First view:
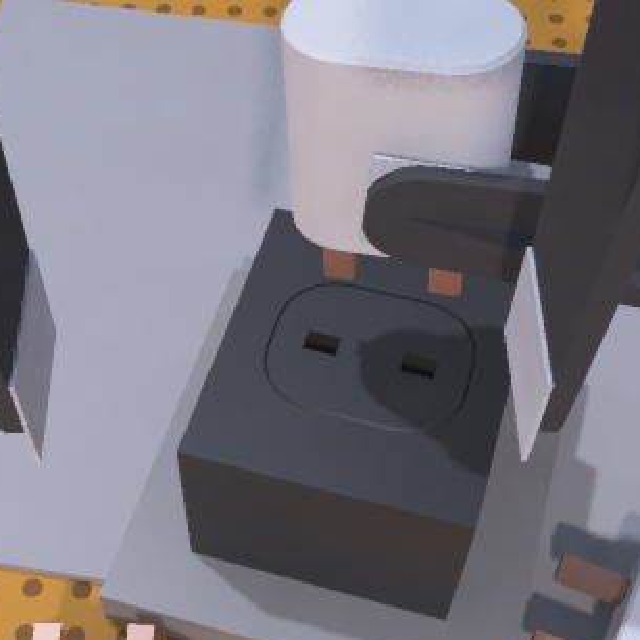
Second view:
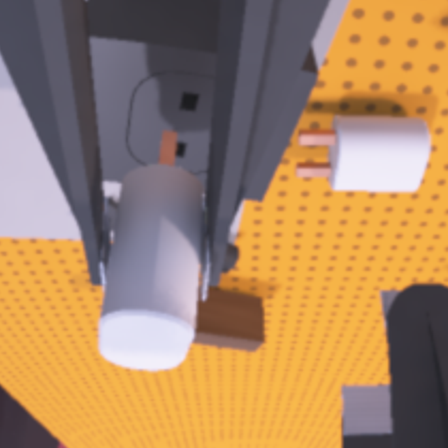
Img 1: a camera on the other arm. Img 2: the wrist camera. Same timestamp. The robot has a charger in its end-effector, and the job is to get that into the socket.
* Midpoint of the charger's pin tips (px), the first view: [392, 280]
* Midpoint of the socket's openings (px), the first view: [370, 354]
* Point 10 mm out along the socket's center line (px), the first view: [373, 325]
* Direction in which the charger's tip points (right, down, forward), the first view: [0.07, 0.54, 0.84]
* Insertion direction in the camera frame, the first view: [0.00, 0.50, 0.87]
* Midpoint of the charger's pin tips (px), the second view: [165, 160]
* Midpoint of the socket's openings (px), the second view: [183, 126]
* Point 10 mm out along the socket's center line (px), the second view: [182, 147]
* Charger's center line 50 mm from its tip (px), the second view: [147, 311]
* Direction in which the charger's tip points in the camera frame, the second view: [0.10, -0.92, 0.39]
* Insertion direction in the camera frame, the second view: [0.06, -0.89, 0.45]
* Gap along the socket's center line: 18.6 mm
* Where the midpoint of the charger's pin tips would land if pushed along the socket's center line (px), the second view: [167, 120]
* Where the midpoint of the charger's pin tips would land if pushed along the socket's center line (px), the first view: [384, 337]
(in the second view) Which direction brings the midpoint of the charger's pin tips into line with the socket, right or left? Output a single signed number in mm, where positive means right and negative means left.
5.3
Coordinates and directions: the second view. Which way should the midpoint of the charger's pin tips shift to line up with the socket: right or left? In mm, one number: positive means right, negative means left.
5.3
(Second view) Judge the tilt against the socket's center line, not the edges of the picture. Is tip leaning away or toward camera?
toward
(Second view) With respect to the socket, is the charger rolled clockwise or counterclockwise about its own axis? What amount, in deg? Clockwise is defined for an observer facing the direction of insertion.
Counterclockwise, 2°
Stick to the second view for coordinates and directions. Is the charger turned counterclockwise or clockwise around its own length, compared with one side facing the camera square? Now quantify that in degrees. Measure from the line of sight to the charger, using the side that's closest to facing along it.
Clockwise, 2°
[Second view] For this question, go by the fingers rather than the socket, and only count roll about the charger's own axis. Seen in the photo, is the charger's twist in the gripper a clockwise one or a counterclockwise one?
It's a clockwise twist.
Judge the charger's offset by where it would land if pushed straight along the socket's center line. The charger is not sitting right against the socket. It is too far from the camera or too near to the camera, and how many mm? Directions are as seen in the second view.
Too near to the camera, by 2.6 mm.
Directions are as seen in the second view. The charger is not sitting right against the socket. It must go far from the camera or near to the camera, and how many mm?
Far from the camera, by 2.6 mm.
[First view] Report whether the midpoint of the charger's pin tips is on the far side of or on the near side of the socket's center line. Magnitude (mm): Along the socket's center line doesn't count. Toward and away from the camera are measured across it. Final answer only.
Far side, 5.2 mm
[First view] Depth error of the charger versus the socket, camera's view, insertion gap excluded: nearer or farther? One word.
farther
